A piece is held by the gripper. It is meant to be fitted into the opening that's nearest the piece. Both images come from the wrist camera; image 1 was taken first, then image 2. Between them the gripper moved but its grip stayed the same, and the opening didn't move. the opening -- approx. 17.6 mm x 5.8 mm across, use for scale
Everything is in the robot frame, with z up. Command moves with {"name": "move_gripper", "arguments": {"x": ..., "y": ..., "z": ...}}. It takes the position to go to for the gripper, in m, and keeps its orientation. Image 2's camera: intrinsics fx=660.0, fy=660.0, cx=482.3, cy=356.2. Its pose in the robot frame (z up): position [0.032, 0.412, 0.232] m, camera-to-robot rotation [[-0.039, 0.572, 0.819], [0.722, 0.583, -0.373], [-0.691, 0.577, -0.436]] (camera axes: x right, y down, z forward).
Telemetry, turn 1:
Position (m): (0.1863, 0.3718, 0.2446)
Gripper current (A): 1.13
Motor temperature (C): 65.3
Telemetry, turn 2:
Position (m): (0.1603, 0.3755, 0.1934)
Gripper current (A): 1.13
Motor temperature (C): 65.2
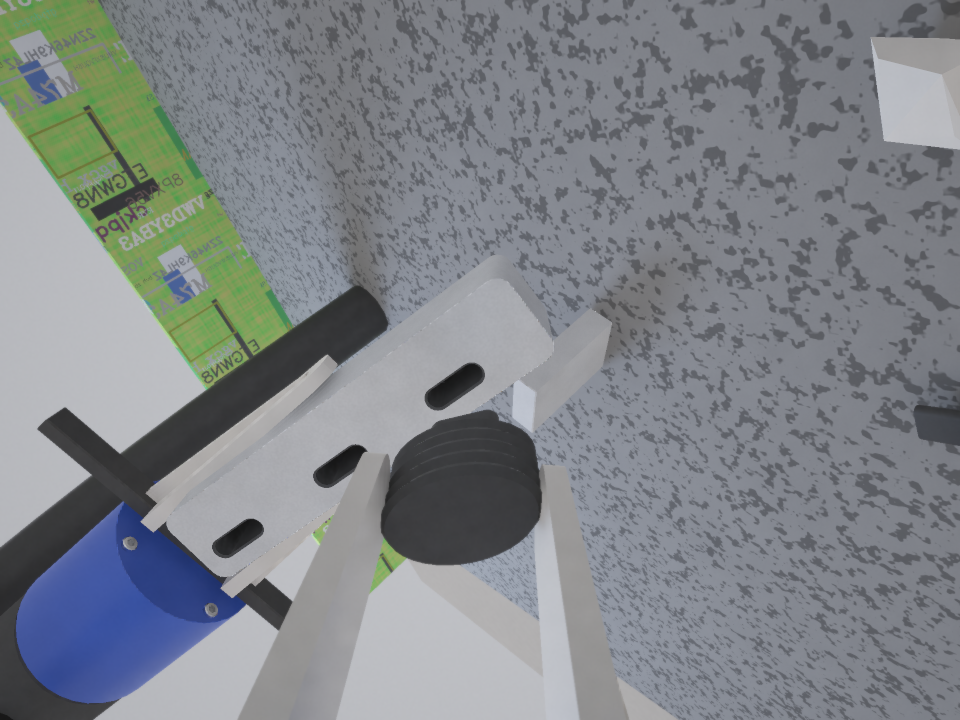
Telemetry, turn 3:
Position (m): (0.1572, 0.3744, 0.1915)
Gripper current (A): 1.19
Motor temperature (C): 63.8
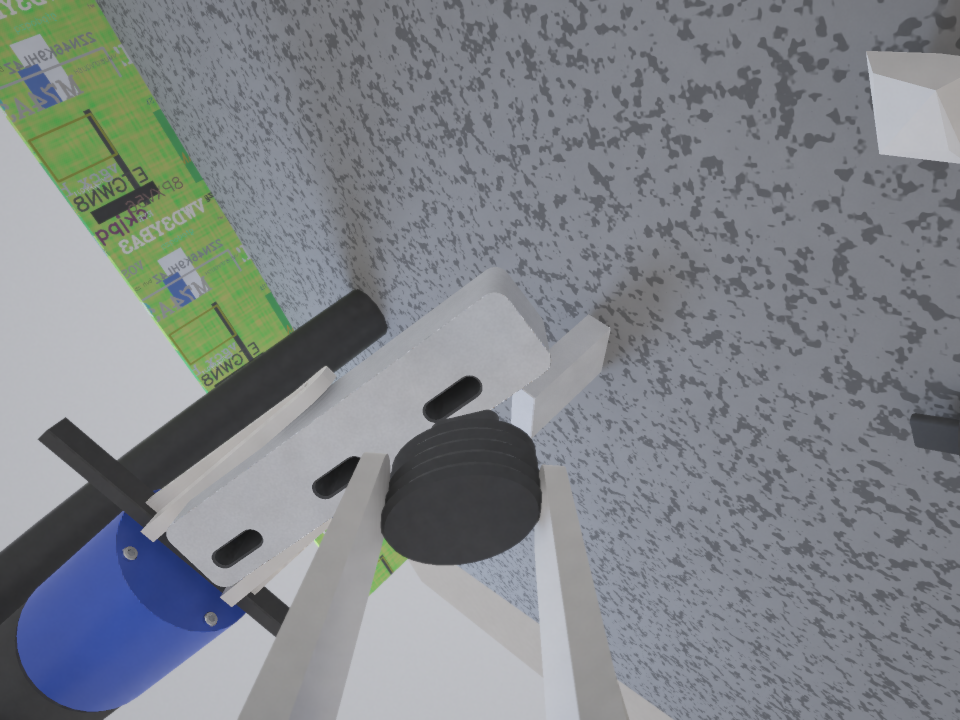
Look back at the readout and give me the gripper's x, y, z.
(0.1572, 0.3744, 0.1915)

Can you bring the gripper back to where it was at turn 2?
{"name": "move_gripper", "arguments": {"x": 0.1603, "y": 0.3755, "z": 0.1934}}

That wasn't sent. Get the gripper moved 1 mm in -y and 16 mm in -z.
{"name": "move_gripper", "arguments": {"x": 0.1572, "y": 0.3734, "z": 0.1755}}

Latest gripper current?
1.19 A

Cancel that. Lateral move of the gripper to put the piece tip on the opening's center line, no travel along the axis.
{"name": "move_gripper", "arguments": {"x": 0.1593, "y": 0.3721, "z": 0.1954}}
